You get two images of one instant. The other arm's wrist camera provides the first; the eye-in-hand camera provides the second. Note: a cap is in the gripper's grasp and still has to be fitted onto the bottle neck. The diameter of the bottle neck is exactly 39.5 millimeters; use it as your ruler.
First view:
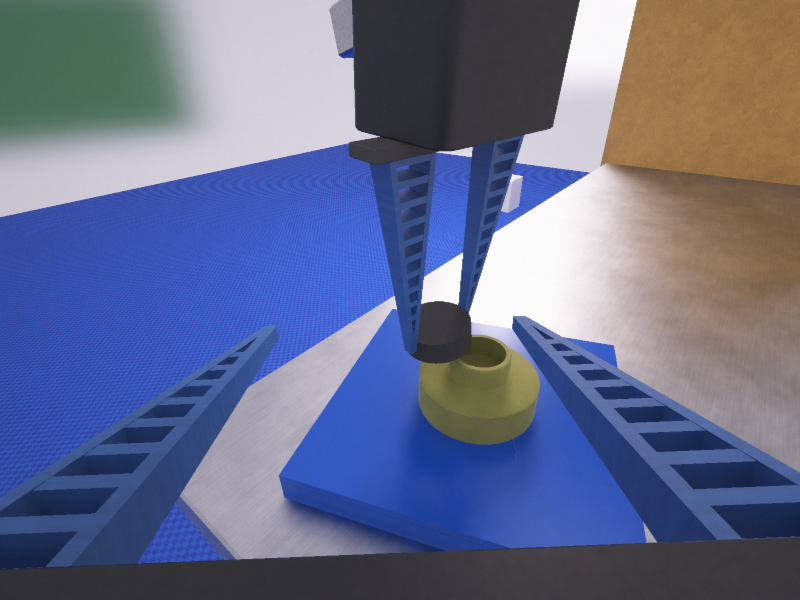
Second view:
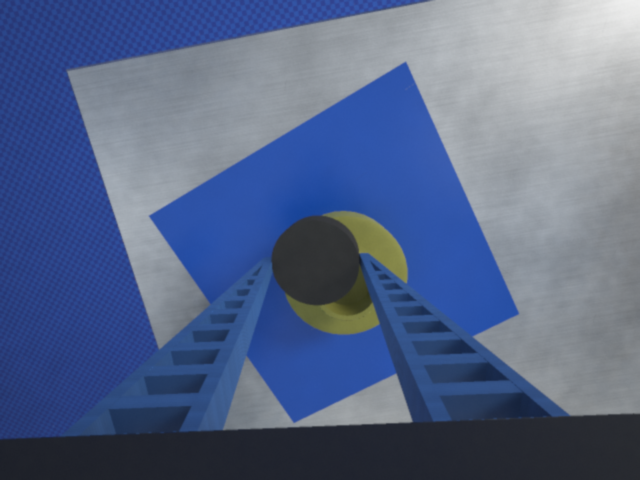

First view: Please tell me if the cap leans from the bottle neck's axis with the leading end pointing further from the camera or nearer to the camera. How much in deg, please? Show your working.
Leading end at [437, 340]
10 mm back along its center line: [436, 328]
If it were straight, that would be at [438, 327]
The difference has a component of 1.0 px nearer to the camera
At about 0.89 px/mm, that's 1.0 / 0.89 = 1.1 mm
Its rear end leans asin(1.1 / 10) = 6° that way, so its leading end points further from the camera
So: further, 6 deg
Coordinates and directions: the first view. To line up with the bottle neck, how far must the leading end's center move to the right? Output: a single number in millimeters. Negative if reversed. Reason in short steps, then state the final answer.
Leading end at [437, 340], bottle neck at [480, 351]
Gap along the axis ≈ 5.4 mm
Pushed straight on, it lands at [437, 347]
Its miss has a component of 43.1 px to the left
Scale that way ≈ 1.57 px/mm
Offset = 43.1 / 1.57 = 27.5 mm
So: 27.5
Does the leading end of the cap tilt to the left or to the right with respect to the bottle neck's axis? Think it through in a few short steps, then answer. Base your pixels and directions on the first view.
Leading end at [437, 340]
10 mm back along its center line: [436, 328]
If it were straight, that would be at [438, 327]
The difference has a component of 1.3 px to the left
At about 1.59 px/mm, that's 1.3 / 1.59 = 0.8 mm
Its rear end leans asin(0.8 / 10) = 5° that way, so its leading end points to the right
So: right
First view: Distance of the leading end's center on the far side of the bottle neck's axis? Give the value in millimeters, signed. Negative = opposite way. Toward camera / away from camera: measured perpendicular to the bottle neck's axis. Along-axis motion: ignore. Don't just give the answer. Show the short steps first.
The first view: leading end at [437, 340], bottle neck at [480, 351]
The second view: leading end at [318, 255], bottle neck at [348, 289]
Let g be the gap along the axis, d the offset away from the first view's camera, and s the offset to the right in the first view
s ≈ -27.5 mm
In the first view it looks 3.8 mm out along the axis: 0.8 g + 0.6 d + 0.04 s = 3.8
In the second view it looks -10.6 mm across the axis (right is positive): 0.91 d + 0.41 s = -10.6
Solving: g = 5.6 mm, d = 0.7 mm
So: 0.7
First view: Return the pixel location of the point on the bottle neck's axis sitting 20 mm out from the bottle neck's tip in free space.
[483, 325]
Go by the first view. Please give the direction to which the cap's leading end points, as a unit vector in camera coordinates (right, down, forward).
[0.11, 0.81, 0.58]
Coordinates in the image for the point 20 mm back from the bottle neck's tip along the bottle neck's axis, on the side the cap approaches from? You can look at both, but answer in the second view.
[351, 305]
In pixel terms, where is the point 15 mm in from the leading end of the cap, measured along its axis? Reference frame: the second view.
[314, 264]
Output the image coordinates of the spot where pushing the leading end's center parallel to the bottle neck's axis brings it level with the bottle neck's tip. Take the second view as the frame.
[318, 252]
